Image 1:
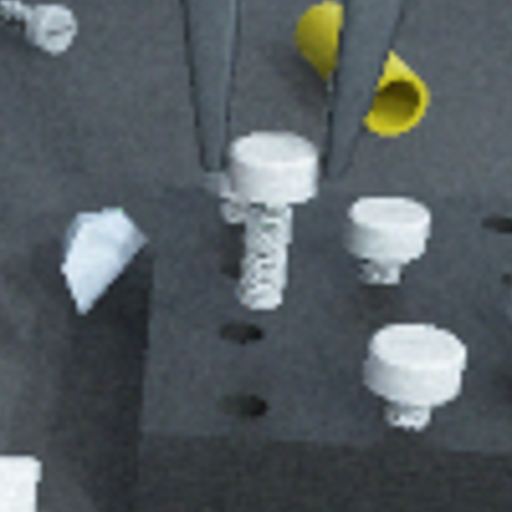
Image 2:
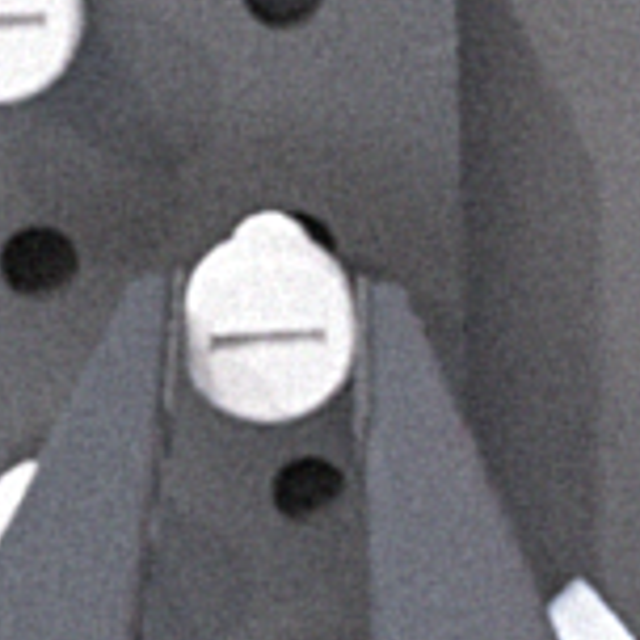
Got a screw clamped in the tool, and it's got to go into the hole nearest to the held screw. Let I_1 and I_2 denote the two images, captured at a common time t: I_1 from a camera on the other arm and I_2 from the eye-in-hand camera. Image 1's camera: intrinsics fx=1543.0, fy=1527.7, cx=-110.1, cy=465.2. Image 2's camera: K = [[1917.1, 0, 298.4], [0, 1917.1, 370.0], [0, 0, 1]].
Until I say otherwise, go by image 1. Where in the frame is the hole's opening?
[241, 332]
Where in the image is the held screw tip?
[259, 299]
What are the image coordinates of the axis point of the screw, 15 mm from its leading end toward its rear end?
[267, 224]
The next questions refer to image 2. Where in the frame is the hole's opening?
[297, 250]
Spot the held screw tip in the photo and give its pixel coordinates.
[271, 253]
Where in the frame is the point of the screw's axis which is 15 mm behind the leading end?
[270, 294]
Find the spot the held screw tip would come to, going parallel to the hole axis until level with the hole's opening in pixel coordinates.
[271, 233]
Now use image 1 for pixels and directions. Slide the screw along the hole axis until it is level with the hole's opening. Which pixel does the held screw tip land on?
[255, 338]
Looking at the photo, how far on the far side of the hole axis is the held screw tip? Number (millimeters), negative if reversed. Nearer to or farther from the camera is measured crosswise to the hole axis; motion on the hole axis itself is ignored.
-1.9
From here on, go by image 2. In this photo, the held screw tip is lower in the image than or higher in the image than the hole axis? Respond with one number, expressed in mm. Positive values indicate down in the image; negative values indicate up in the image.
-1.9
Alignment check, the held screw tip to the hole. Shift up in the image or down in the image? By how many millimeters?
1.9 mm down
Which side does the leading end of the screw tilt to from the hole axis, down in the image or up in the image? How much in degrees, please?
0°
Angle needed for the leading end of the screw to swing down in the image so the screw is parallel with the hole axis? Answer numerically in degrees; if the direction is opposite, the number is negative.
0
